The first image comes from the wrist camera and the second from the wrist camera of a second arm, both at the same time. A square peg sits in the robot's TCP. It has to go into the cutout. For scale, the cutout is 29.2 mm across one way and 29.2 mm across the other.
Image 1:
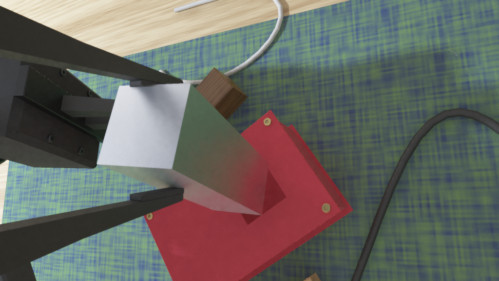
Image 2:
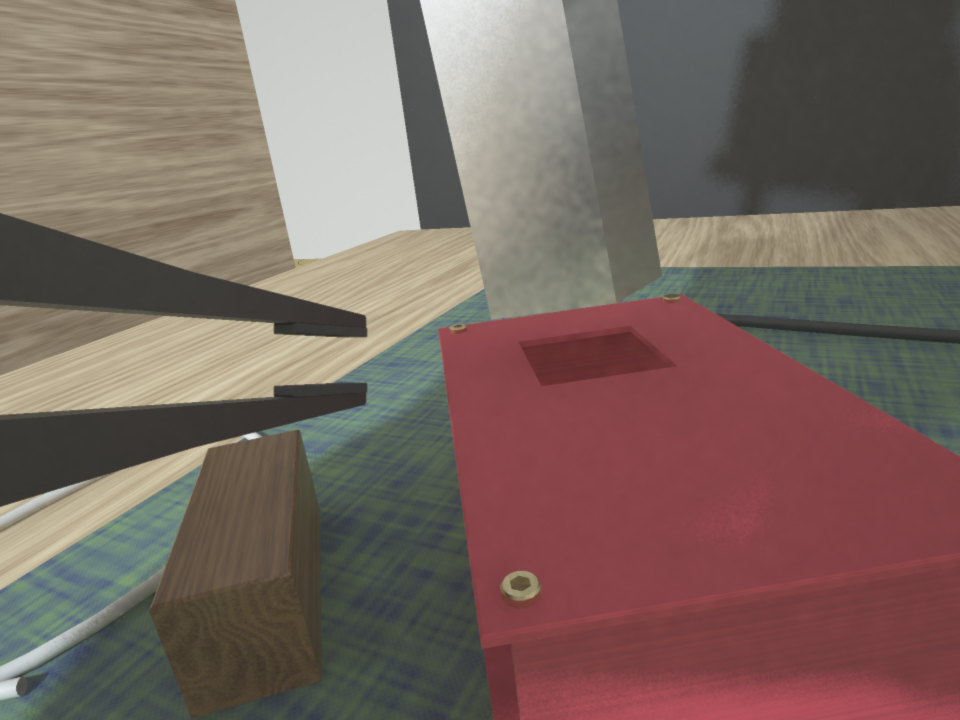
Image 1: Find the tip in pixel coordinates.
(241, 186)

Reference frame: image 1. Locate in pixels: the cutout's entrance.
(253, 190)

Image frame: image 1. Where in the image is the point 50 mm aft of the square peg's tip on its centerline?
(201, 161)

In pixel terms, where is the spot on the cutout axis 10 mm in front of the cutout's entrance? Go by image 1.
(246, 189)

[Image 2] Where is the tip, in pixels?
(578, 297)

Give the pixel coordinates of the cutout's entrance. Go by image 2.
(590, 352)

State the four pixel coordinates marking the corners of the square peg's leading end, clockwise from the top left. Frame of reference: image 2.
(491, 319), (550, 293), (662, 276), (616, 303)

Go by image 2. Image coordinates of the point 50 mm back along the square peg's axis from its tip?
(533, 60)

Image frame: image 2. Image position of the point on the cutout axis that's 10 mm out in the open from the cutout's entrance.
(588, 311)

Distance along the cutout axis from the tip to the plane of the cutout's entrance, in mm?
13.8 mm

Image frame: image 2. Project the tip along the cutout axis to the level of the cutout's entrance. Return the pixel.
(582, 355)

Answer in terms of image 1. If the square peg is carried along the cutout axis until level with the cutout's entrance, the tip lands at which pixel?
(251, 187)

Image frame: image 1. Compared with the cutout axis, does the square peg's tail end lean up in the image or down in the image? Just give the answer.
Up

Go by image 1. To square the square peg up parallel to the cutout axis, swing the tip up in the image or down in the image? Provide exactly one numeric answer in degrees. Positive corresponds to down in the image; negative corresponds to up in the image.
-10

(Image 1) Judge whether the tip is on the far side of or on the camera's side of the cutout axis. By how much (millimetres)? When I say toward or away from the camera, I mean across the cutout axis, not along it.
Far side, 2.0 mm

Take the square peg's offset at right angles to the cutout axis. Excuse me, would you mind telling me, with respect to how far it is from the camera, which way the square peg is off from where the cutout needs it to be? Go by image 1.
Too far from the camera

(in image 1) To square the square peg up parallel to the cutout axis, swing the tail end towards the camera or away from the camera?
Away

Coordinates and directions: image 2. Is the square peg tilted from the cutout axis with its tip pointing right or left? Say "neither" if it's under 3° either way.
Right

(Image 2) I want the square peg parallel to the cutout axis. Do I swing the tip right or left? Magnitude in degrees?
Left, 8°
